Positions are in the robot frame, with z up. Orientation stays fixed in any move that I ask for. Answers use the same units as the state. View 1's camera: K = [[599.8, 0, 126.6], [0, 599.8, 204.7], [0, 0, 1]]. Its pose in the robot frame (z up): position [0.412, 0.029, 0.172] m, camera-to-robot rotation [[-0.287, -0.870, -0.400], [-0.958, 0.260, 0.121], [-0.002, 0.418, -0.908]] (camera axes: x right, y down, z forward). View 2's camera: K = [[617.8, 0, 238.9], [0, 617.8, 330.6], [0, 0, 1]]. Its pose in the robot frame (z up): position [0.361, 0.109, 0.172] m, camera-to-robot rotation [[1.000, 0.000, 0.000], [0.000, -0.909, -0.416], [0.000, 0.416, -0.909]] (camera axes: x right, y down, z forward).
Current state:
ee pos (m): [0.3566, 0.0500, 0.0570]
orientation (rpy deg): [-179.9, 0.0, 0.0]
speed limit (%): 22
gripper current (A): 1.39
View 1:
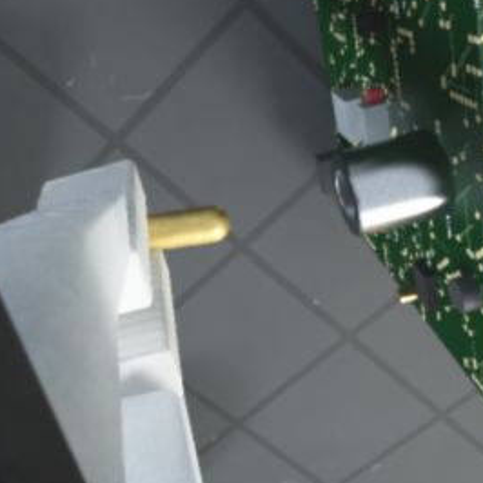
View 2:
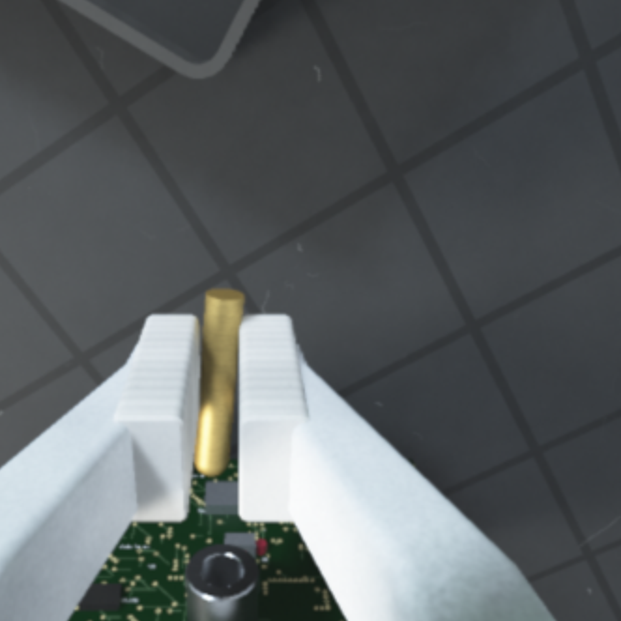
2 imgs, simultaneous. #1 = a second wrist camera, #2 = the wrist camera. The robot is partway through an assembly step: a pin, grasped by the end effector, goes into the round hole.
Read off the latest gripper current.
1.39 A
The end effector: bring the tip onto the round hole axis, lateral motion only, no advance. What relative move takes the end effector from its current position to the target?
[0.0025, 0.0000, 0.0065]
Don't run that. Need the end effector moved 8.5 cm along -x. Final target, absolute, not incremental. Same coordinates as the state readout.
[0.2716, 0.0500, 0.0570]
